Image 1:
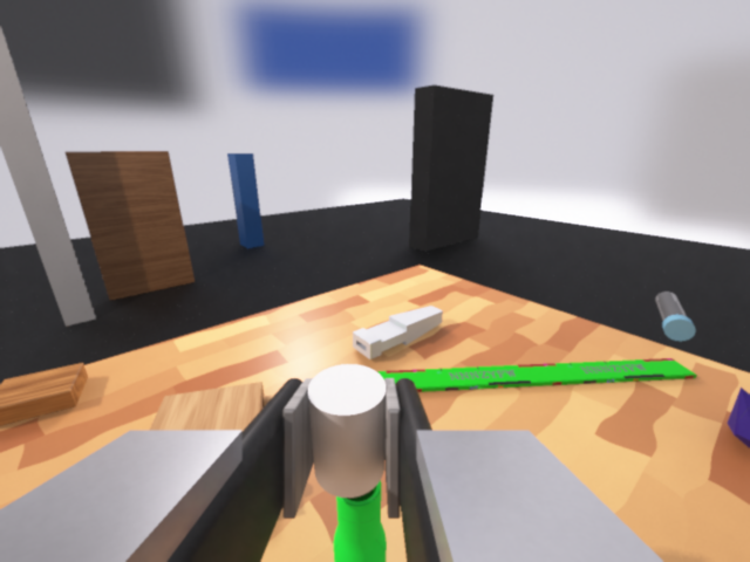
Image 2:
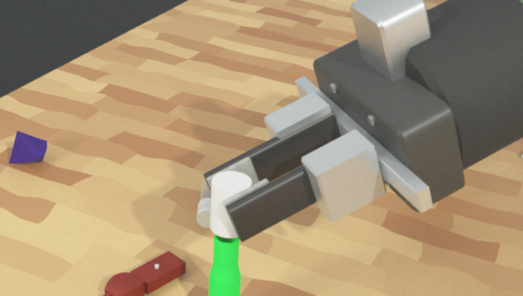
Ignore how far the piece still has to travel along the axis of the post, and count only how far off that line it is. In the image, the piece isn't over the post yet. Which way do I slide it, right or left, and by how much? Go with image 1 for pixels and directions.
Right, 2.1 mm

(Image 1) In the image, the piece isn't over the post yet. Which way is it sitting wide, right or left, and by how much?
Left, 2.1 mm
